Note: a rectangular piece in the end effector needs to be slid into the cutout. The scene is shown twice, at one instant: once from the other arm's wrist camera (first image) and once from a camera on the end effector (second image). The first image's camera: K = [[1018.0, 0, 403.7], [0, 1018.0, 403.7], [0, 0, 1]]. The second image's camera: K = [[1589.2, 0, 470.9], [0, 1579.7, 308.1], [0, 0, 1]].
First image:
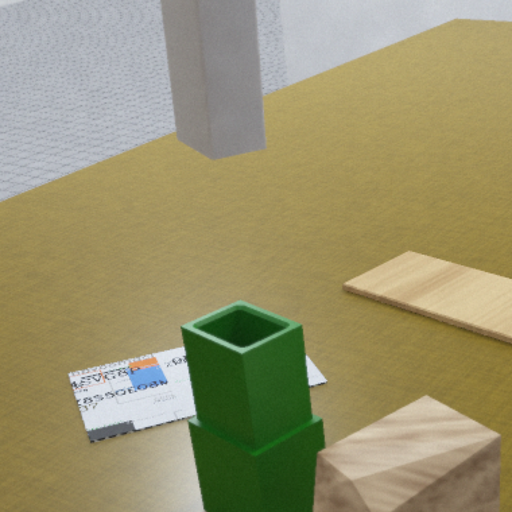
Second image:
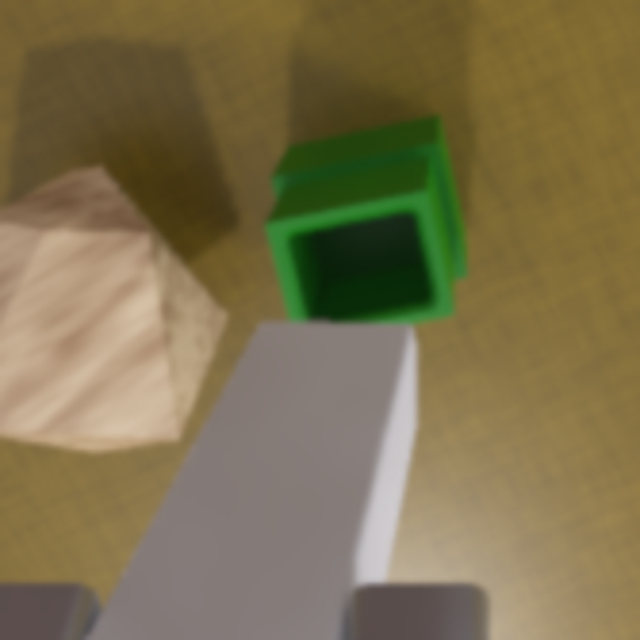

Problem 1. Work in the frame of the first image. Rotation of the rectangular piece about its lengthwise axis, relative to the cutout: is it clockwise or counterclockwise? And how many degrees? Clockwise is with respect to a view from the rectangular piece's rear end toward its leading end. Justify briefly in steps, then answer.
Across its leading end, its midline runs from [193, 149] to [248, 137]
Matched to the cutout, that would run from [196, 150] to [244, 136]
So it's rolled about 12° clockwise
Answer: 12° clockwise
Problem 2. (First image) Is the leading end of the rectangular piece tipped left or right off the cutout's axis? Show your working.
Leading end at [221, 143]
30 mm back along its center line: [208, 16]
If it were straight, that would be at [203, 15]
The difference has a component of 5.5 px right
At about 4.35 px/mm, that's 5.5 / 4.35 = 1.3 mm
Its rear end leans asin(1.3 / 30) = 2° that way, so its leading end points left
Answer: left
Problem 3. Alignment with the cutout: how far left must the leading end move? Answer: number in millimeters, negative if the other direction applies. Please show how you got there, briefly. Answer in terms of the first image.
Leading end at [221, 143], cutout at [241, 325]
Gap along the axis ≈ 49.8 mm
Pushed straight in, it lands at [246, 324]
Its miss has a component of 5.9 px right
Scale that way ≈ 3.71 px/mm
Offset = 5.9 / 3.71 = 1.6 mm
Answer: 1.6
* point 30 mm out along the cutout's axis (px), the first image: [225, 220]
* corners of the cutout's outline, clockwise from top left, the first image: [194, 325], [238, 305], [288, 325], [243, 346]
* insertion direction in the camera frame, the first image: [0.05, 0.86, 0.51]
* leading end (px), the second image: [337, 378]
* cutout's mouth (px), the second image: [360, 270]
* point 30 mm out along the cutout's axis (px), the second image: [348, 323]
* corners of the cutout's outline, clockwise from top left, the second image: [285, 236], [414, 210], [435, 303], [308, 329]
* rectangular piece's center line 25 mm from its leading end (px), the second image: [310, 451]
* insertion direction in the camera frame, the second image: [-0.01, -0.27, 0.96]
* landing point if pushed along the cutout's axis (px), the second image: [358, 279]
